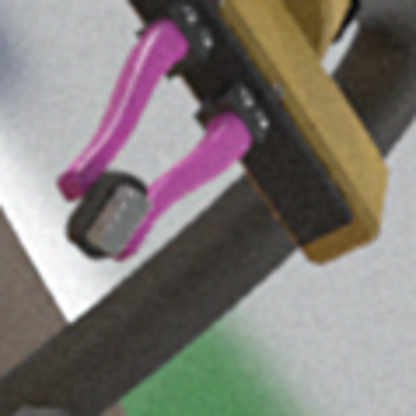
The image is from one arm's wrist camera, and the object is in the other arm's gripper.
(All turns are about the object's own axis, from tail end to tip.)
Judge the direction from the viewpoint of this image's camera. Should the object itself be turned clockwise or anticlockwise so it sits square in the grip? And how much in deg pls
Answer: clockwise, 17.7°
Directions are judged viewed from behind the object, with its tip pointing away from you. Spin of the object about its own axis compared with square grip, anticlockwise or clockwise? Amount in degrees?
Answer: clockwise, 17.7°
